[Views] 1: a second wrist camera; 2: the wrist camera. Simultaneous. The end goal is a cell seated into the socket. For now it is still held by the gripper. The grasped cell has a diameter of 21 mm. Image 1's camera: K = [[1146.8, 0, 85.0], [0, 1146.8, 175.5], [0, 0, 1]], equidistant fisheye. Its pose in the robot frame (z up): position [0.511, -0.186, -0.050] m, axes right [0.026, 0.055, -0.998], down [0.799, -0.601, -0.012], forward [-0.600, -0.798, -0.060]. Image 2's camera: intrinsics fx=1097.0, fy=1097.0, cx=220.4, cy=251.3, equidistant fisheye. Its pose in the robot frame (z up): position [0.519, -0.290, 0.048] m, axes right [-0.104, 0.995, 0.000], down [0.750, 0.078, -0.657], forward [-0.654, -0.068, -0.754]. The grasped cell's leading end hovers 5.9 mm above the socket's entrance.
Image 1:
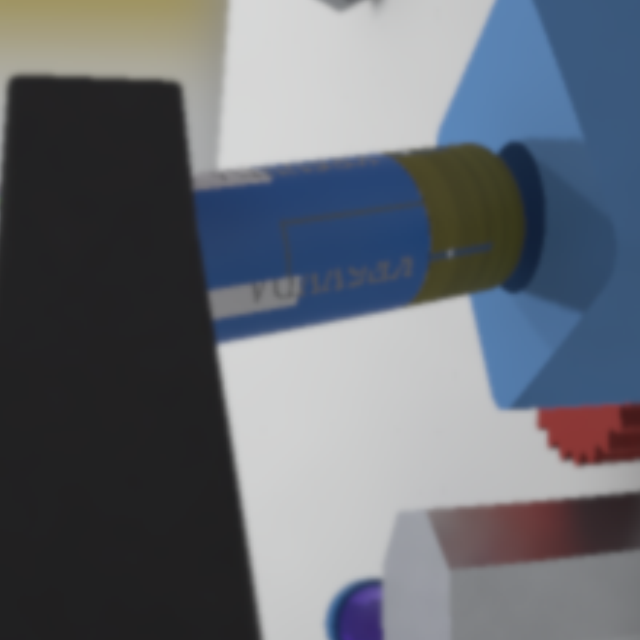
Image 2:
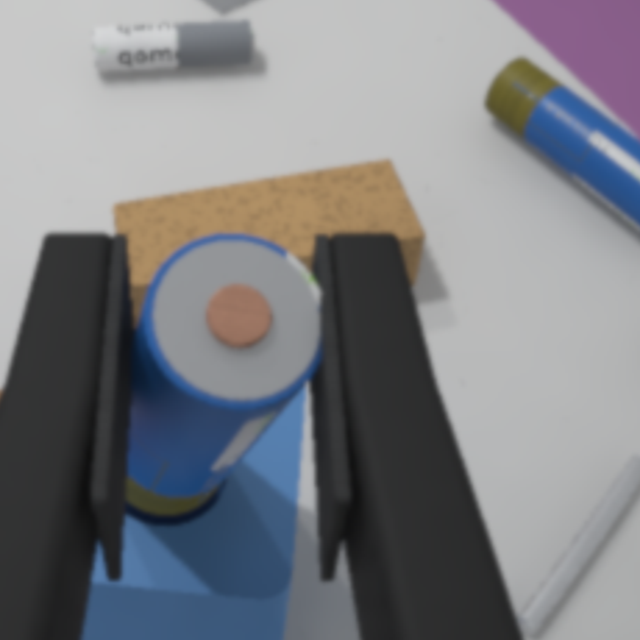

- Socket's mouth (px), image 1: [512, 217]
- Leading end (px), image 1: [475, 217]
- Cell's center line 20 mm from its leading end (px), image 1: [362, 234]
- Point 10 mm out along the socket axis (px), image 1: [448, 217]
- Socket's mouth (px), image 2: [165, 471]
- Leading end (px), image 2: [164, 455]
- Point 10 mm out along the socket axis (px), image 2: [163, 442]
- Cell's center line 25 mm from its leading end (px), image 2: [184, 418]
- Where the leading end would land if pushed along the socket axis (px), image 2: [166, 471]
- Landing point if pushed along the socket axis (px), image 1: [512, 217]
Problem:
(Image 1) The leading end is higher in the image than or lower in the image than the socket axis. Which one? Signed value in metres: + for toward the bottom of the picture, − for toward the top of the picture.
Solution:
0.0000
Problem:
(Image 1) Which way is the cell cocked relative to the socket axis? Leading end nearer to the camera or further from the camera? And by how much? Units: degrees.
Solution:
Further, 19 degrees
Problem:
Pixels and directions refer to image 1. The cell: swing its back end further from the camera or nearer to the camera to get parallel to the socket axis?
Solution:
Further
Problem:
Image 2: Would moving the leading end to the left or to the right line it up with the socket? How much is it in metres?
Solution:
Left, 0.0001 m
